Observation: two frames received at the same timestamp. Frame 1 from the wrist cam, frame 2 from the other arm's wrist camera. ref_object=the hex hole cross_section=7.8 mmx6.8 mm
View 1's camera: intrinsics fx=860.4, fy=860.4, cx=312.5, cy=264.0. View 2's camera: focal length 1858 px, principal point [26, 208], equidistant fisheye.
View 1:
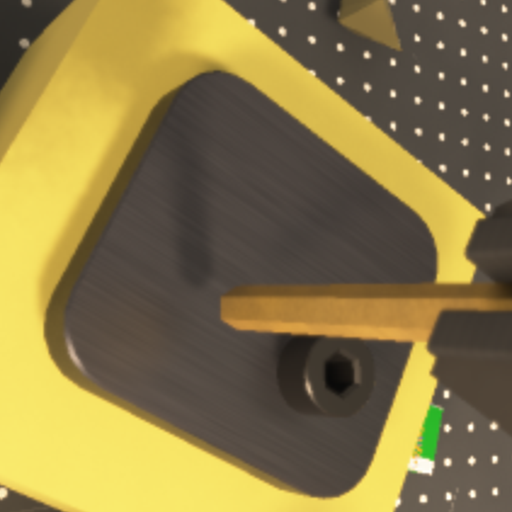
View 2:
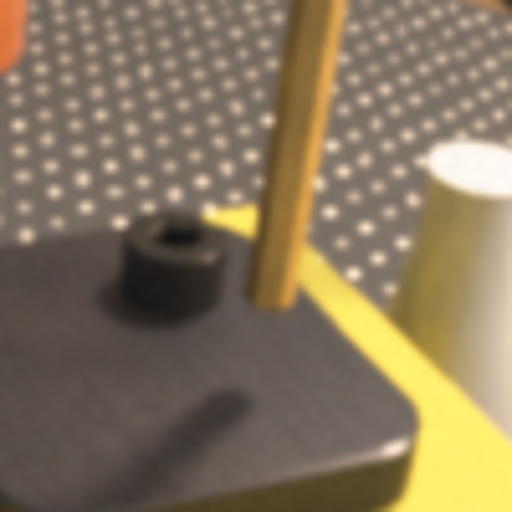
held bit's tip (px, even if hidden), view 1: [235, 307]
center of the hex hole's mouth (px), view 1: [342, 373]
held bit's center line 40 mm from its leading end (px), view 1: [387, 311]
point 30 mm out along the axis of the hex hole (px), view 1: [456, 371]
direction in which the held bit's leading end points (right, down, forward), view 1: [-0.57, 0.03, 0.82]
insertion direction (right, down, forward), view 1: [-0.57, 0.11, 0.81]
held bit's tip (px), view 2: [267, 301]
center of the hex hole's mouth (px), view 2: [175, 234]
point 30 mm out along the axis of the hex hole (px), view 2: [192, 54]
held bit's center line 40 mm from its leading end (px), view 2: [312, 35]
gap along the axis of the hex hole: 3.3 mm
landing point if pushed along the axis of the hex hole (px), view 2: [265, 321]
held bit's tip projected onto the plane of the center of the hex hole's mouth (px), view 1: [226, 308]
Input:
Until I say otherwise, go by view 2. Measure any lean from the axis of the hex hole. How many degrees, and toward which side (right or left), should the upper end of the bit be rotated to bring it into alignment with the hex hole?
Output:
3° to the left
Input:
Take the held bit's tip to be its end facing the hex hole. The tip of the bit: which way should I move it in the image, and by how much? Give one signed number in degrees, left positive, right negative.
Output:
-3°
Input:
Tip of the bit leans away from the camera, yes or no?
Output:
No
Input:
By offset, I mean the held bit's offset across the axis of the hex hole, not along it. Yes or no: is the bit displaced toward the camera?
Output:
Yes
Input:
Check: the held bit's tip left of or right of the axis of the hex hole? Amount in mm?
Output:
right, 14.5 mm
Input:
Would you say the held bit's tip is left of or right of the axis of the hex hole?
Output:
right
